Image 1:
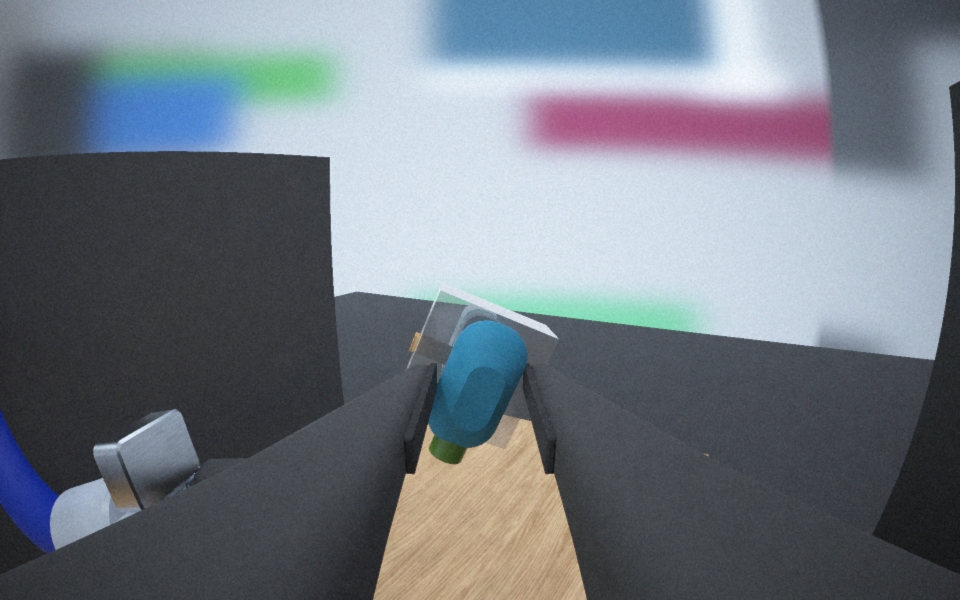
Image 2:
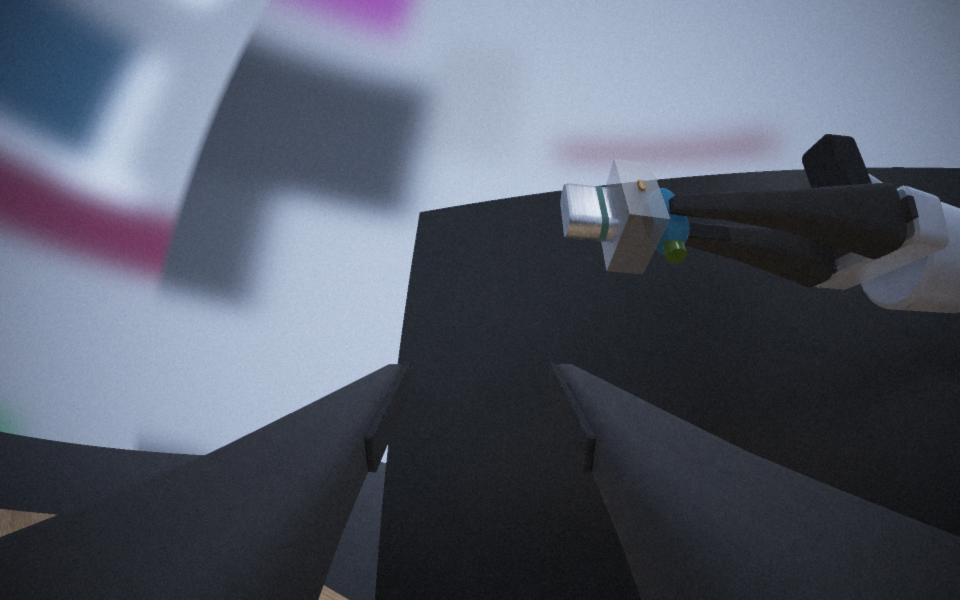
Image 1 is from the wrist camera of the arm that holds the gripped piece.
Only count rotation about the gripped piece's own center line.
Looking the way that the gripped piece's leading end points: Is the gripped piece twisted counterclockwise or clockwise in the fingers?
clockwise
